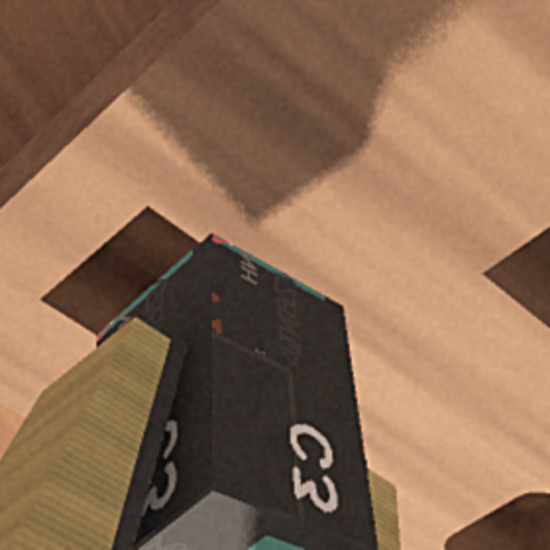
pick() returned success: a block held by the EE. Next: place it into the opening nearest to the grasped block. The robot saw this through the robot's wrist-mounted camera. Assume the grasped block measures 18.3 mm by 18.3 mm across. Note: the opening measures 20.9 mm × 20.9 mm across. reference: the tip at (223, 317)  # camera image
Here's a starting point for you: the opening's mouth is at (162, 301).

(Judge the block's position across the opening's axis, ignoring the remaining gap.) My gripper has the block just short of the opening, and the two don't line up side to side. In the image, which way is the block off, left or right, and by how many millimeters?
Right, 7.0 mm

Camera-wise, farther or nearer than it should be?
Nearer

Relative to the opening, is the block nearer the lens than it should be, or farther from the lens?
Nearer

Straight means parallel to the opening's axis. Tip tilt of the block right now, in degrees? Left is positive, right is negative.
+11°

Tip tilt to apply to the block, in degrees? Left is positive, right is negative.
-11°

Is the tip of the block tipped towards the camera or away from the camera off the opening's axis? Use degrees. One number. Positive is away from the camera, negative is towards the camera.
-1

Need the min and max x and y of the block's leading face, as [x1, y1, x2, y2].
[97, 230, 343, 393]

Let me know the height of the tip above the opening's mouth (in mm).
11.0 mm

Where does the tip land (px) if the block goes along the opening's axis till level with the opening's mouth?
(239, 248)
